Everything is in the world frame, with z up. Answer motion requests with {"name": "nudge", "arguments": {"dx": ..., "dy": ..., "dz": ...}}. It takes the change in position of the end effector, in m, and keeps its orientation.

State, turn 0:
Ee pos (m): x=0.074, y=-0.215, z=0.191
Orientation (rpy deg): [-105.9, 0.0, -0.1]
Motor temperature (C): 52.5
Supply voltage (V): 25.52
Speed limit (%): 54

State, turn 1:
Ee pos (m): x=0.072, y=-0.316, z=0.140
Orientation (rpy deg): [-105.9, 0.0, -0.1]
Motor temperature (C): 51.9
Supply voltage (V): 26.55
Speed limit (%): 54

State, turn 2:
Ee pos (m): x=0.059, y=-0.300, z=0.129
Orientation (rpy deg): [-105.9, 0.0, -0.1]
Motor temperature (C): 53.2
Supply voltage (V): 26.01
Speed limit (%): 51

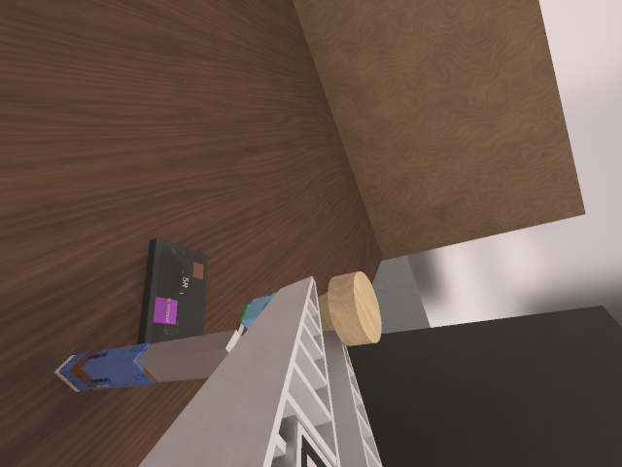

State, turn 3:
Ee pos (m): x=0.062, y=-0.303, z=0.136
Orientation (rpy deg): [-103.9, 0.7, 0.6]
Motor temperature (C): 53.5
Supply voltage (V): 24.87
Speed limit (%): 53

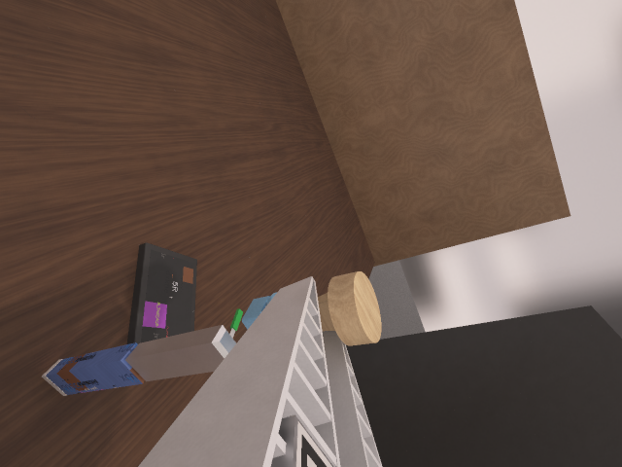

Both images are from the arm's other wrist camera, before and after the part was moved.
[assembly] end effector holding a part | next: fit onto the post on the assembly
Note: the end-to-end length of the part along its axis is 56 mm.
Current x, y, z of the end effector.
x=0.062, y=-0.303, z=0.136

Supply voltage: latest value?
24.87 V

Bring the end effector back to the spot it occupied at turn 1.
{"name": "nudge", "arguments": {"dx": 0.010, "dy": -0.013, "dz": 0.004}}
